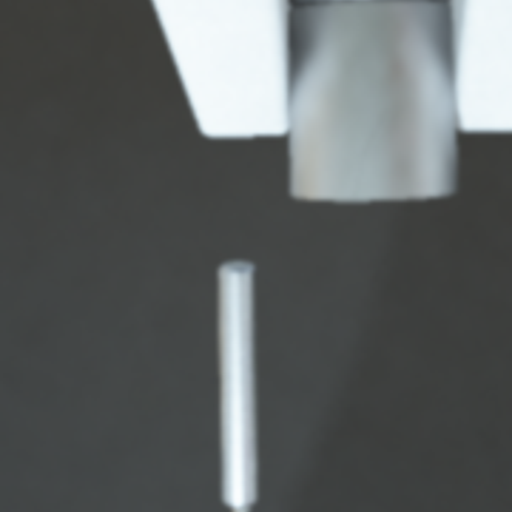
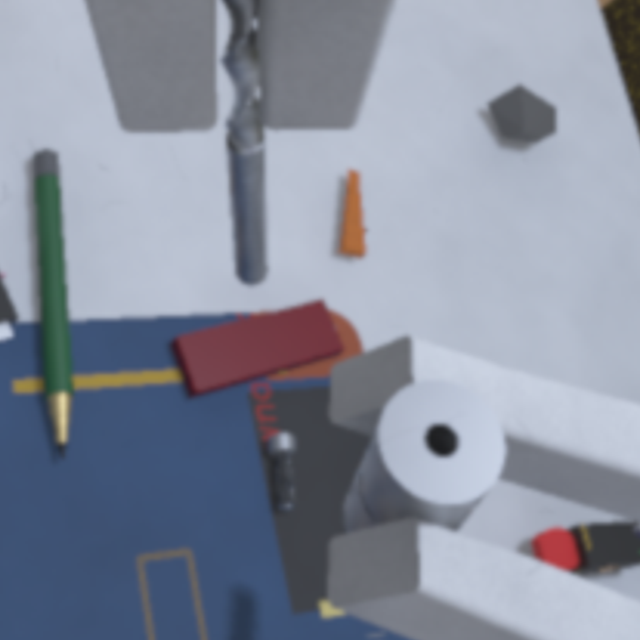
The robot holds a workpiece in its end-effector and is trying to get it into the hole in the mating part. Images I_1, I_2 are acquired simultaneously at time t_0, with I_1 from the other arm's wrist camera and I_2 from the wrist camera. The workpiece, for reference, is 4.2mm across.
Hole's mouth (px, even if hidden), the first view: [374, 192]
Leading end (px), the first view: [237, 265]
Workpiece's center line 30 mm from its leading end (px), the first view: [240, 503]
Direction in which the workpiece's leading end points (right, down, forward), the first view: [0.00, -0.99, -0.12]
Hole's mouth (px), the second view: [441, 440]
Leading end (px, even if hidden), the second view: [251, 272]
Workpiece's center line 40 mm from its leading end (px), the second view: [242, 75]
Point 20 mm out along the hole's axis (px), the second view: [476, 379]
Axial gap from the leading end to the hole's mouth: 10 mm
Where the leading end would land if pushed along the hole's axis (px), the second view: [247, 307]
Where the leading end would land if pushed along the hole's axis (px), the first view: [234, 178]

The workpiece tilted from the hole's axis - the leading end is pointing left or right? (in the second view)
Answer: Right

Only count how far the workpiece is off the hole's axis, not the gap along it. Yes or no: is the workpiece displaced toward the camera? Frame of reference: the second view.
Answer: No

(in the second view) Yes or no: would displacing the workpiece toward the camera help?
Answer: Yes

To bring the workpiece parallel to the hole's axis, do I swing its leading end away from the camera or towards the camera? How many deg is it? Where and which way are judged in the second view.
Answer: Away, 0.1°

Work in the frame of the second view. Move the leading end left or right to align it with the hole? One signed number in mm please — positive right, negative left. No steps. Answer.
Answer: 29

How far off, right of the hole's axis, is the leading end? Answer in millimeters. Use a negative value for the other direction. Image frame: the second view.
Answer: -29

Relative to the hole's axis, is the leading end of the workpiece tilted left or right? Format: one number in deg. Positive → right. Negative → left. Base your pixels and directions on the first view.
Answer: 1.3
